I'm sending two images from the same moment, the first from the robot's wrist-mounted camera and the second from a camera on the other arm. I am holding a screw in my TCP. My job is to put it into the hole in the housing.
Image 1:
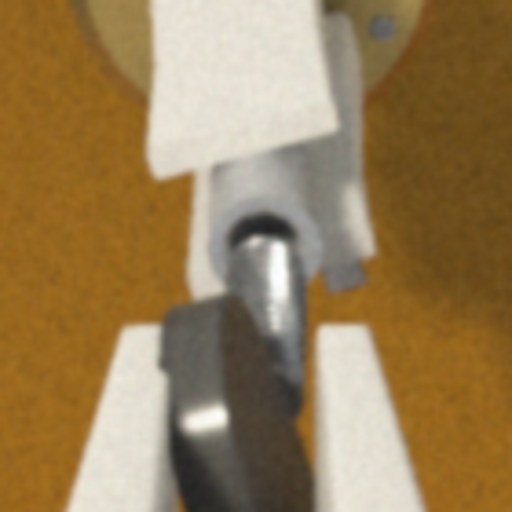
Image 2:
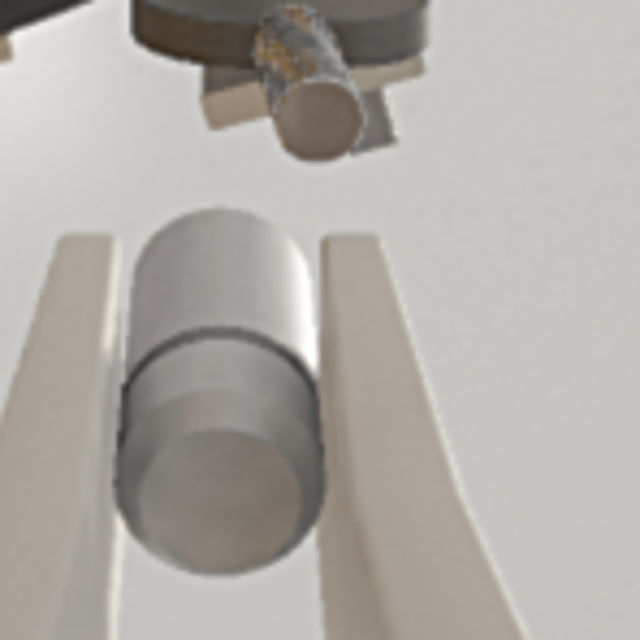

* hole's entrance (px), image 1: (264, 249)
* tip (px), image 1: (266, 270)
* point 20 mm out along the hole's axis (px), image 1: (267, 337)
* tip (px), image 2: (320, 121)
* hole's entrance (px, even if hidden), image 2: (219, 289)
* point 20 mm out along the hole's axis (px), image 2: (219, 163)
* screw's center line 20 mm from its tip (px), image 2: (293, 45)
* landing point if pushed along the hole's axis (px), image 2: (337, 260)
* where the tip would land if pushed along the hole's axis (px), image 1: (263, 176)

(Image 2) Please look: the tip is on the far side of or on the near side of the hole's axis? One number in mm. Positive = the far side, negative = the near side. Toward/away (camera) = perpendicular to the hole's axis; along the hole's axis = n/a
-1.8

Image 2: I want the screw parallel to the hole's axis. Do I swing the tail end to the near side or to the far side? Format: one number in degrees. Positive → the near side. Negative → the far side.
4

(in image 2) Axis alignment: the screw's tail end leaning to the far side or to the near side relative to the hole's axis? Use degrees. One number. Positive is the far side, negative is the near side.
4

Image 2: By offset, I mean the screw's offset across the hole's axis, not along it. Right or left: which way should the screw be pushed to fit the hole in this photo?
It should be pushed to the left.

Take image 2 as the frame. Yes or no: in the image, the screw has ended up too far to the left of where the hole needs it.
No

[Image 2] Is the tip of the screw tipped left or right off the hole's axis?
right

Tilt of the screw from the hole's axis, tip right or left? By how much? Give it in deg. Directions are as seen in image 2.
5° right

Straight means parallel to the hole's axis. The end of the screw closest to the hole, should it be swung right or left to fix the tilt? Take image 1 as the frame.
It should be swung left.
